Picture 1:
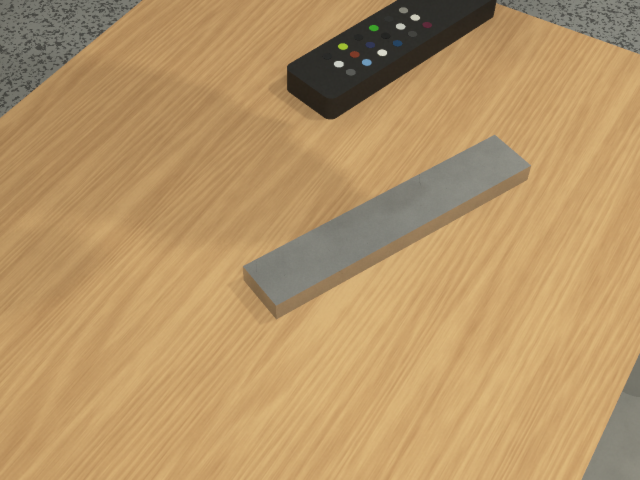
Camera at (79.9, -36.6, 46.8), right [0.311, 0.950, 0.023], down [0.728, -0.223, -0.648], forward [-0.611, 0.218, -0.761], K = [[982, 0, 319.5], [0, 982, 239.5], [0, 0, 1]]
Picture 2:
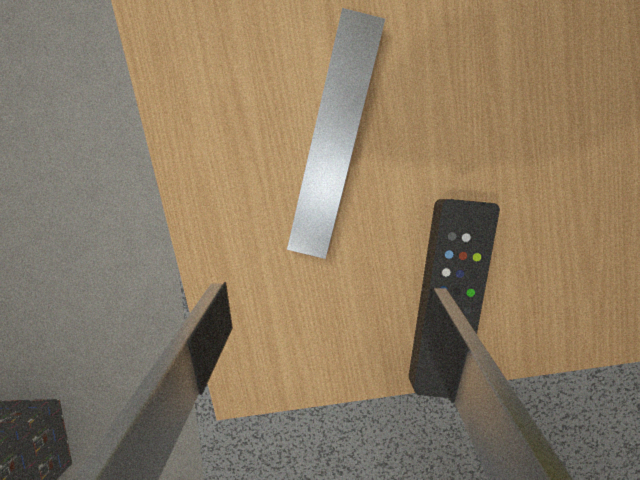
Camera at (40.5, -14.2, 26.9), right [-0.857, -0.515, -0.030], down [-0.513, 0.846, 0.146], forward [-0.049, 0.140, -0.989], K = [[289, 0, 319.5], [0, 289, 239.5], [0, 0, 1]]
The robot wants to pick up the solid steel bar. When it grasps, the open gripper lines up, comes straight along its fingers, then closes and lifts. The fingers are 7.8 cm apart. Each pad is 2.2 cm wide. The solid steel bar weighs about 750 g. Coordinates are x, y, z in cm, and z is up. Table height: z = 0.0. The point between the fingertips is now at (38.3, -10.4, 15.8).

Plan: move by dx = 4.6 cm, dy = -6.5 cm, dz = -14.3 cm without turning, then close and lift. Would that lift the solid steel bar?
No.

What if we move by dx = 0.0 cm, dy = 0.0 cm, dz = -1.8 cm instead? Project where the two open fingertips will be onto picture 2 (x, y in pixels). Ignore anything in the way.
(242, 291) and (412, 295)

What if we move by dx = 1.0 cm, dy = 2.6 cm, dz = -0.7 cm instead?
(186, 337) and (365, 341)
